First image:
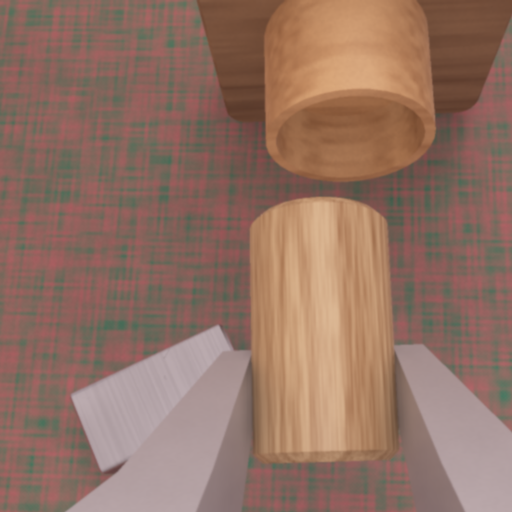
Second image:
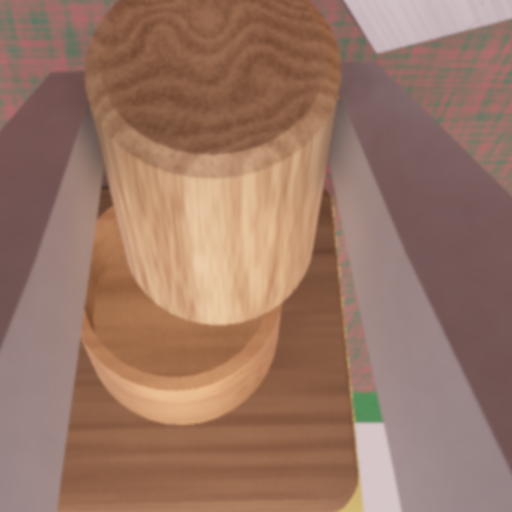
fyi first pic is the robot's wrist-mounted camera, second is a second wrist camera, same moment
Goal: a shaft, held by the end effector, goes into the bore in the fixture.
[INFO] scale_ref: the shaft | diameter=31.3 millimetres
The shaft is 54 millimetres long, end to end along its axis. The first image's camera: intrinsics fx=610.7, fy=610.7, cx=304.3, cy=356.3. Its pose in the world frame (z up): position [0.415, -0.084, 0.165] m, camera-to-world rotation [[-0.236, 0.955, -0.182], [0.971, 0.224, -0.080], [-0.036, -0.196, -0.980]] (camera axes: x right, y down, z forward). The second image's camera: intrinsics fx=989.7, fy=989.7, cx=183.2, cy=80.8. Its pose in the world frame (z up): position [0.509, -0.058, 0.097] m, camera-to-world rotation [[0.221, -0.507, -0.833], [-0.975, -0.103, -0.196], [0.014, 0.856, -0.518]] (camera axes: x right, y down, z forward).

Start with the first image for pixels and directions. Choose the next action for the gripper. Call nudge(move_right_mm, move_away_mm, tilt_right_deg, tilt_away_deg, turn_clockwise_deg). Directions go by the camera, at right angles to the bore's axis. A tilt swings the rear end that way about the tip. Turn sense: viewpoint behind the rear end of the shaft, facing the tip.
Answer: nudge(8.1, -0.3, 0, -2, 0)

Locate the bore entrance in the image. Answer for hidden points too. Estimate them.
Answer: (349, 141)

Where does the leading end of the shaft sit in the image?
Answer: (318, 222)

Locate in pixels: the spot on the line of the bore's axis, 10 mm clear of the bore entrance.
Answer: (351, 180)

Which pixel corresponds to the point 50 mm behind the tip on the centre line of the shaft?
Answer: (325, 442)

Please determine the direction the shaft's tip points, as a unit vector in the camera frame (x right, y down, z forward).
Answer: [-0.03, -0.98, 0.17]

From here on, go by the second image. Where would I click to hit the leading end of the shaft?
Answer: (218, 237)

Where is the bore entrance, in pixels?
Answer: (175, 282)

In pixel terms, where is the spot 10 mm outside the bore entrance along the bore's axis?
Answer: (172, 262)

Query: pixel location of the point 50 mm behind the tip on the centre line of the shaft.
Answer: (212, 73)

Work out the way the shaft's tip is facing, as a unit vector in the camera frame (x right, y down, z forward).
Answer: [0.04, 0.54, 0.84]

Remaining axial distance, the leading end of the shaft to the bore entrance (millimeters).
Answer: 19.7 mm

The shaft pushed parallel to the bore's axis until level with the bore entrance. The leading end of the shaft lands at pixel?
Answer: (219, 278)

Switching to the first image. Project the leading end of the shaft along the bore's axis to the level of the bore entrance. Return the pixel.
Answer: (315, 144)
